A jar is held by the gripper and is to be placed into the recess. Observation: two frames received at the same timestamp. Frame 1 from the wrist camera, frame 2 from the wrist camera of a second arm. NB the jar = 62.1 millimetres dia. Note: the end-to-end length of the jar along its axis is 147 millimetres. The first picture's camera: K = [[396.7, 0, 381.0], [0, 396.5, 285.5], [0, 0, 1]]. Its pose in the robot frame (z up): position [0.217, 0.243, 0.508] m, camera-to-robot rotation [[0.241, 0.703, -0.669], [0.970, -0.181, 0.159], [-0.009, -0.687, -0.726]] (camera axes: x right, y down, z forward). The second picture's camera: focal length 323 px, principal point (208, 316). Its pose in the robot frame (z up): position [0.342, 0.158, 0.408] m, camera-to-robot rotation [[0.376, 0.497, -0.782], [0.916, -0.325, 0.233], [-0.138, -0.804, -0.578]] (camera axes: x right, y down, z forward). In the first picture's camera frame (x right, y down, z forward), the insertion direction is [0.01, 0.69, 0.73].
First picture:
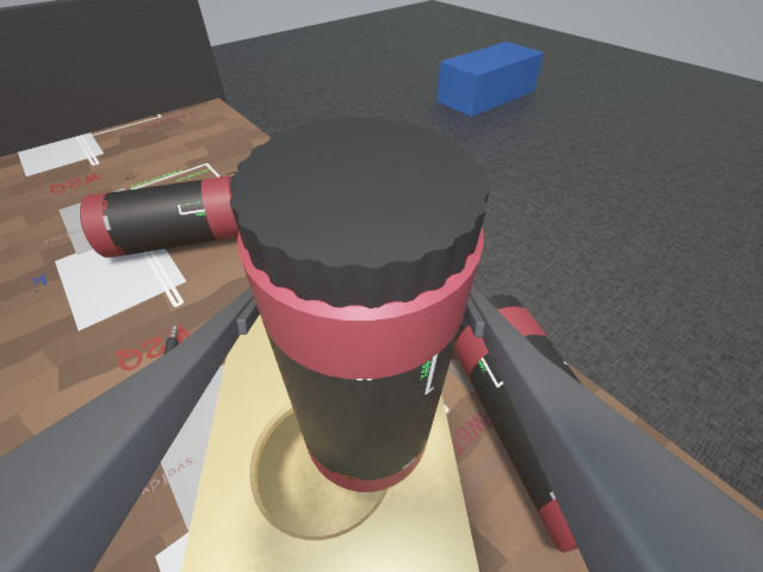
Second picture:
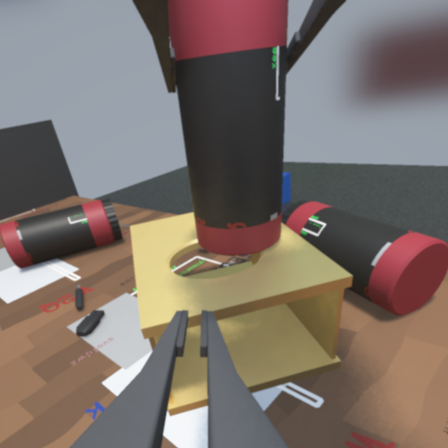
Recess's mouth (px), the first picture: (322, 456)
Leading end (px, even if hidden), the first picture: (367, 426)
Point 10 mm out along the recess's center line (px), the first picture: (320, 448)
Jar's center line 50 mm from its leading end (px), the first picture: (365, 379)
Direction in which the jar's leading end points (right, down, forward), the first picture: [-0.02, 0.66, 0.75]
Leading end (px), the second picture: (238, 237)
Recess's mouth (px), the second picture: (214, 254)
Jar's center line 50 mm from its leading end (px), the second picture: (235, 166)
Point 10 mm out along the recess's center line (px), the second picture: (212, 241)
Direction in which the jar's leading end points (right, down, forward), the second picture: [0.11, 0.79, 0.61]
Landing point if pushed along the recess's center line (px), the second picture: (239, 241)
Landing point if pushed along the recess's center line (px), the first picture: (367, 429)
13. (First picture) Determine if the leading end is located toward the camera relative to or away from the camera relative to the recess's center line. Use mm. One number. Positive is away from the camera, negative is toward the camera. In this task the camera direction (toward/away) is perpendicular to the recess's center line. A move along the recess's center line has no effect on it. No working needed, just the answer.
8.2
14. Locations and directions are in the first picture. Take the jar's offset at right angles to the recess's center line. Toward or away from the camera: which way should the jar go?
Toward the camera
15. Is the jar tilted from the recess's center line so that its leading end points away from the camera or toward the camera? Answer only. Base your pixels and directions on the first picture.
Away
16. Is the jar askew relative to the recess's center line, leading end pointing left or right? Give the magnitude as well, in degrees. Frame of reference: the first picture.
Left, 1.0 degrees
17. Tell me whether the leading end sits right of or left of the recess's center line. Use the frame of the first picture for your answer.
Right
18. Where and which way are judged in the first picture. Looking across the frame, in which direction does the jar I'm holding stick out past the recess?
To the right.
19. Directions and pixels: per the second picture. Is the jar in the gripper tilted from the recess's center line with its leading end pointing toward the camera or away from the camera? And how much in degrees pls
Away, 1.8 degrees
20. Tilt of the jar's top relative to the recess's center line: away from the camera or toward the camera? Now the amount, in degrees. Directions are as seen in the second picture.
Toward, 1.8 degrees
